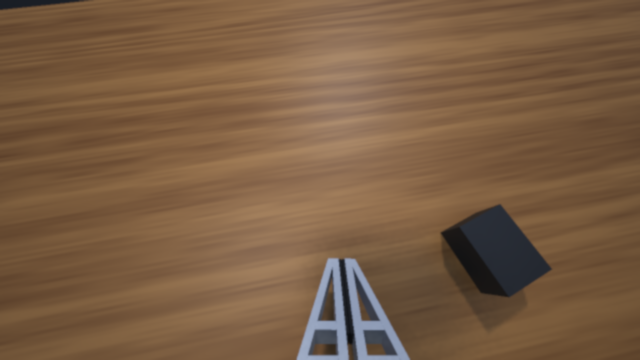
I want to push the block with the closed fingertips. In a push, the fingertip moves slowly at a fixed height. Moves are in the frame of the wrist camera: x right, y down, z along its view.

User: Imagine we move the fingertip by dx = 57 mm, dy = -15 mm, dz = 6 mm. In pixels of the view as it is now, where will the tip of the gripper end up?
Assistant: [463, 225]

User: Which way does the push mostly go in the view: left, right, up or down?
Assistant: right

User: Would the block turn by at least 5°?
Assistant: Yes

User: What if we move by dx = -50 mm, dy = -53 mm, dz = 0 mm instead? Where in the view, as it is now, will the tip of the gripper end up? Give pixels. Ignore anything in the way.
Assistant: [225, 141]
